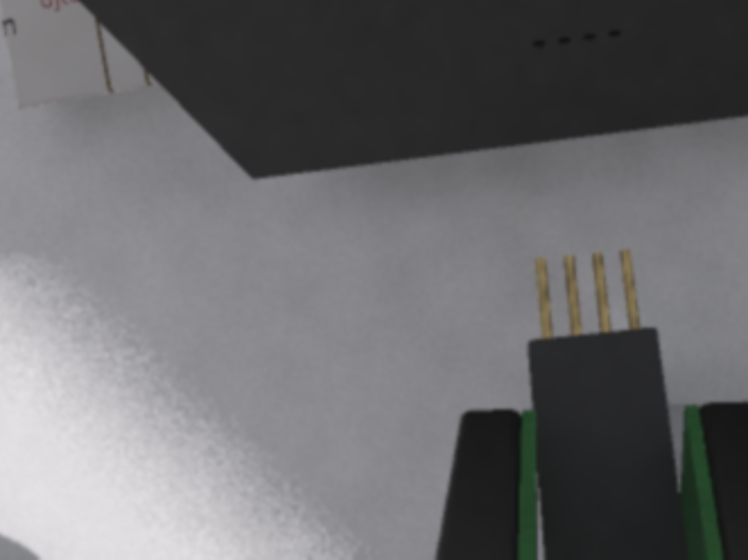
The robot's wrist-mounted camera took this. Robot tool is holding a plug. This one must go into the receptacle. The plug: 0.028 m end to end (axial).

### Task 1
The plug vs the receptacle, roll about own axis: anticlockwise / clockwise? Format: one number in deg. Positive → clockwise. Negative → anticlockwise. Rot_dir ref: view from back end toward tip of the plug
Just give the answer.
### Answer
10
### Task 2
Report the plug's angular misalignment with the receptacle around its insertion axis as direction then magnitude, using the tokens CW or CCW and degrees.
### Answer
CW 10
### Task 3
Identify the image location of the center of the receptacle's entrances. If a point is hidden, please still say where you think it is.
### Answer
[577, 39]
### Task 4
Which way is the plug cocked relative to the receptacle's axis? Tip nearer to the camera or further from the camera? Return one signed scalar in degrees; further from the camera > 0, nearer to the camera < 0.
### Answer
-1
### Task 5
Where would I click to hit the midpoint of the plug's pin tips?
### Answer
[583, 255]
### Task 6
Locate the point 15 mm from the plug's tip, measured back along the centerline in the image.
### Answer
[601, 426]
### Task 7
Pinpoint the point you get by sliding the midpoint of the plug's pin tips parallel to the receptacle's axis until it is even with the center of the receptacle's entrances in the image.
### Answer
[570, 40]
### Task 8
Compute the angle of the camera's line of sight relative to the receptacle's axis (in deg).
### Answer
59
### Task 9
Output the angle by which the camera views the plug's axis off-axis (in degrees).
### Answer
70
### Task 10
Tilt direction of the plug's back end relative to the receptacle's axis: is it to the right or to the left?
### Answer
Right
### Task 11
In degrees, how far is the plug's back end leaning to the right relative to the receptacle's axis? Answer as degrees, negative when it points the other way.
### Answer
3
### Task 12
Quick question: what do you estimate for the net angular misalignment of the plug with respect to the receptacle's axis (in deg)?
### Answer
3
